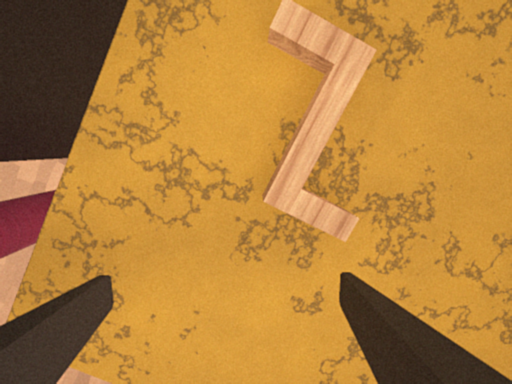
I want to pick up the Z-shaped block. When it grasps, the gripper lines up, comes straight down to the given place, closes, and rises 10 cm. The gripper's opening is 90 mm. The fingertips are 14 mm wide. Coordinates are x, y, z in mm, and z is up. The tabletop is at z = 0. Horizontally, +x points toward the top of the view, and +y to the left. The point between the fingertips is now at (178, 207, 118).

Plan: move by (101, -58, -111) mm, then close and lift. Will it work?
Yes.

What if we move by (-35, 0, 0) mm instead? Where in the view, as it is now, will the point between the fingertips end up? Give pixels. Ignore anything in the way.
(228, 364)

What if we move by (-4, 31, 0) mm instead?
(149, 297)
